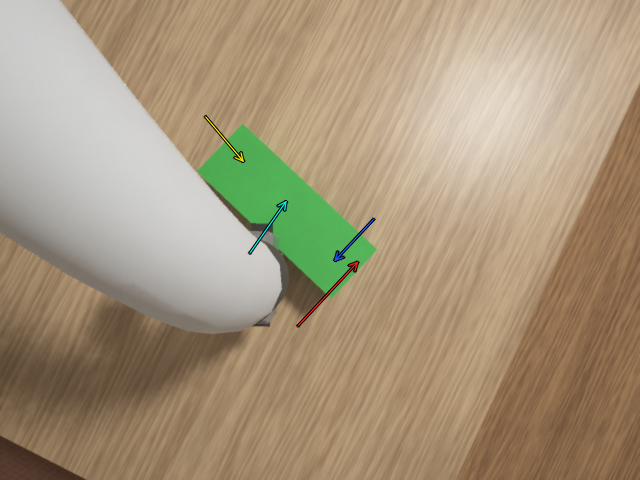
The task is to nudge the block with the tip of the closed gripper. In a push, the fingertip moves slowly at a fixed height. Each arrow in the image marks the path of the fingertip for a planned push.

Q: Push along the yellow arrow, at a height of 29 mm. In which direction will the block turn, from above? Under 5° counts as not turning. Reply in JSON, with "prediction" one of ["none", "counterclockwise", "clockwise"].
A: {"prediction": "none"}
